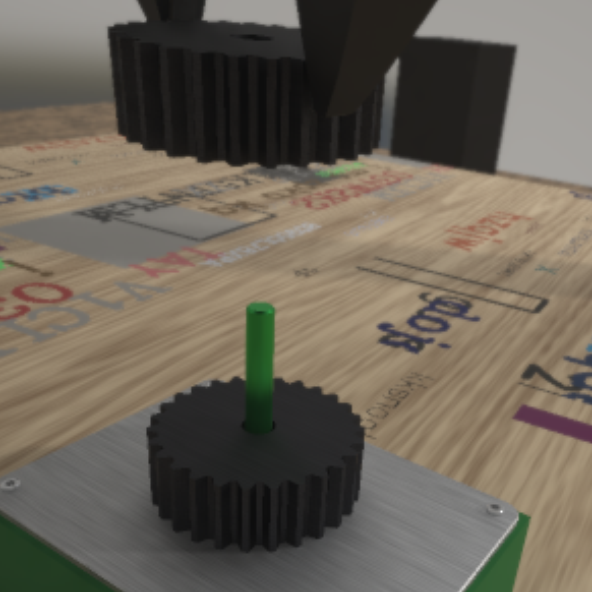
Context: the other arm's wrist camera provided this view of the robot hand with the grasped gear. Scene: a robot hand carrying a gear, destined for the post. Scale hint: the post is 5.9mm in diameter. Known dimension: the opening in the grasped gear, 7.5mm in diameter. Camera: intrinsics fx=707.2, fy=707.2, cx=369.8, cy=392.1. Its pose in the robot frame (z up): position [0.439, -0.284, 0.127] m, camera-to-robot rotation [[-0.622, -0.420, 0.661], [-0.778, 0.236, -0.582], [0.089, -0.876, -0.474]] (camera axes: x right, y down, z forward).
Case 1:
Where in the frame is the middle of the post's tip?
(260, 306)
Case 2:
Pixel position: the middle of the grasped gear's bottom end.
(252, 132)
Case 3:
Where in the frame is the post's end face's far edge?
(260, 301)
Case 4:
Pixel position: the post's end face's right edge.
(272, 306)
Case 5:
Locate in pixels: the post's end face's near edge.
(260, 311)
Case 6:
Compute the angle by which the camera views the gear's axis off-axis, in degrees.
77 deg
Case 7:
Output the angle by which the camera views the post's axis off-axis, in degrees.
68 deg
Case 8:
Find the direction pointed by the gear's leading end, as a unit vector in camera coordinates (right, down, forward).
[-0.08, 0.84, 0.53]
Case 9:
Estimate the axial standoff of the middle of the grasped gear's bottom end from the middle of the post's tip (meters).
0.0326 m
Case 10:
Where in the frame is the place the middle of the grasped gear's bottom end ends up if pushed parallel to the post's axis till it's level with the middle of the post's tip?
(250, 298)
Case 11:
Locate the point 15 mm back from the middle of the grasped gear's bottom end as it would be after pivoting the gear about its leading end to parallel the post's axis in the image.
(253, 41)
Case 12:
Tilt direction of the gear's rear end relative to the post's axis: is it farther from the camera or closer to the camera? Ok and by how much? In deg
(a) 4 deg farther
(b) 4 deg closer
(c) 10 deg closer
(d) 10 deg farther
b
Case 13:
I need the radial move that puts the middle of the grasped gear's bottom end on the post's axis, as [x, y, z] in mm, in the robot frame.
[-4.5, 0.4, 0.0]
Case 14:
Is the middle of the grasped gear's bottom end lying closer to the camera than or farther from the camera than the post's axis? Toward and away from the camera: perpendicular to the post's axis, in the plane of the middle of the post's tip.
Farther
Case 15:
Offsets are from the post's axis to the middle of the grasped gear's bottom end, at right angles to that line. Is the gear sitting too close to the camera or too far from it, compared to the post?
Too far
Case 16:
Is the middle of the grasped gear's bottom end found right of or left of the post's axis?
Left
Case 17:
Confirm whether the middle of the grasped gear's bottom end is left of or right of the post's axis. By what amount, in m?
Left, 0.0020 m
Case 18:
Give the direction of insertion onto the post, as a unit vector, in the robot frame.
[0.00, 0.00, -1.00]
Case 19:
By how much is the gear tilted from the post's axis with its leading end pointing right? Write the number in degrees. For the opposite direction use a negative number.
1
